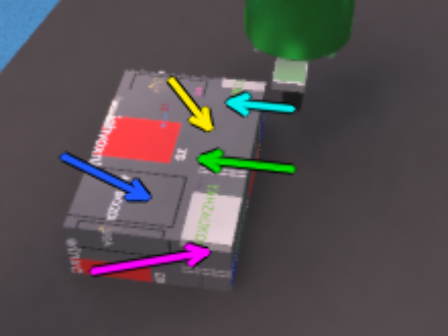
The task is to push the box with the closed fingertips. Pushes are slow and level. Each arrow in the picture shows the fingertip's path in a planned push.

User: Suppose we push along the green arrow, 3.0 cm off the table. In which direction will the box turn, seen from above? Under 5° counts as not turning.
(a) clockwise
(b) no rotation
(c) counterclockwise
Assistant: b
